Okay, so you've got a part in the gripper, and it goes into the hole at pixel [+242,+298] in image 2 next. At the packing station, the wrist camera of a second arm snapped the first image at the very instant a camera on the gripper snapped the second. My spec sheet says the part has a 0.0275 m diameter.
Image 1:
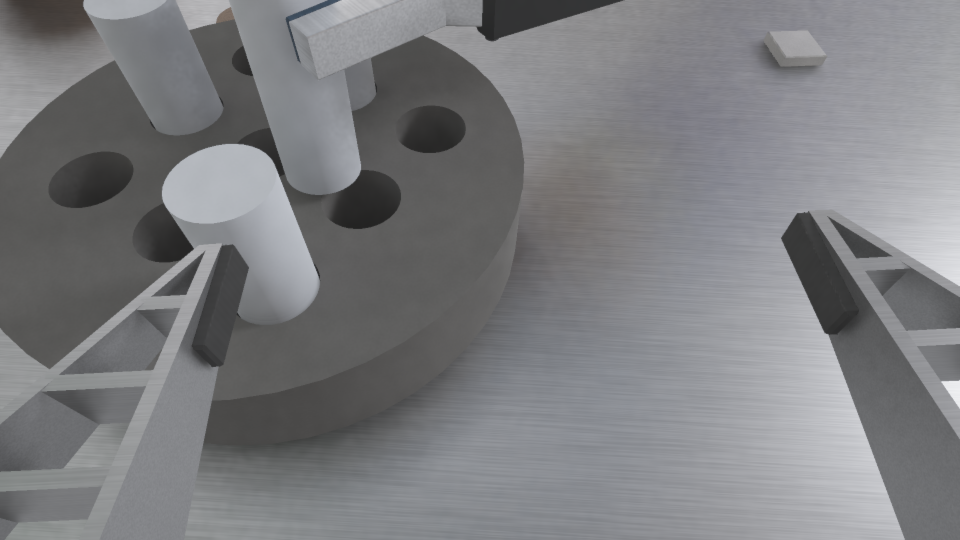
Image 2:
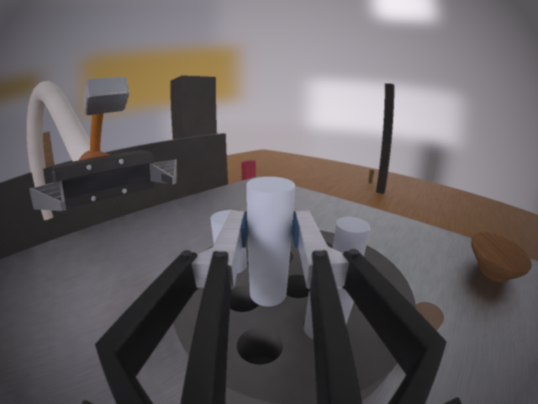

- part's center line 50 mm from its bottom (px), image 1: (293, 46)
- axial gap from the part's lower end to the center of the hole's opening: 1.7 mm
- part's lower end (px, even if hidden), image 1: (324, 170)
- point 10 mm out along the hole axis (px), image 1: (357, 178)
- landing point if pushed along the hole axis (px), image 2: (268, 295)
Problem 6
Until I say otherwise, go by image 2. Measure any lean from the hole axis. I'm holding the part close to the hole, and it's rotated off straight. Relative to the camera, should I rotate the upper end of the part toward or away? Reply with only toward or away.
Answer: away
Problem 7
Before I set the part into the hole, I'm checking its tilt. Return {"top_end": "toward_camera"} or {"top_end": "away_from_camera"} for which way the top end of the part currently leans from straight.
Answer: {"top_end": "toward_camera"}
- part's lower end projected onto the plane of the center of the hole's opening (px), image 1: (325, 173)
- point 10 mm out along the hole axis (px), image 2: (241, 288)
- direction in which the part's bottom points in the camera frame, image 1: [-0.04, 0.61, 0.79]
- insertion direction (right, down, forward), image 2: [0.00, 0.93, 0.37]
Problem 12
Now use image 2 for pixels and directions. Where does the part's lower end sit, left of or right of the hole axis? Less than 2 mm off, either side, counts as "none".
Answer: right
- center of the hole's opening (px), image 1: (361, 198)
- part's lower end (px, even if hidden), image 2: (268, 293)
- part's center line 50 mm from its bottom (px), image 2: (269, 239)
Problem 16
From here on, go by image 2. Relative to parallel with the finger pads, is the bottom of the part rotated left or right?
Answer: left
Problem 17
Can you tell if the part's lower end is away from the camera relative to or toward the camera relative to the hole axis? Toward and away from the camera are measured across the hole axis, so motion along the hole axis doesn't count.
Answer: away
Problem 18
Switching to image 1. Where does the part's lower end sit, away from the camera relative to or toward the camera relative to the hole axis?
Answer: away
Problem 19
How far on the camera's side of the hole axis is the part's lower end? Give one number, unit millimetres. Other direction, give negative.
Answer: -16.2
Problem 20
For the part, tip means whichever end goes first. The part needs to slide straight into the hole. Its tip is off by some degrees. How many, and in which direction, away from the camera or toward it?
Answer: 2 degrees, toward the camera.
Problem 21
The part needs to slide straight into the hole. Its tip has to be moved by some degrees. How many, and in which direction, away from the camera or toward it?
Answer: 2 degrees, away from the camera.
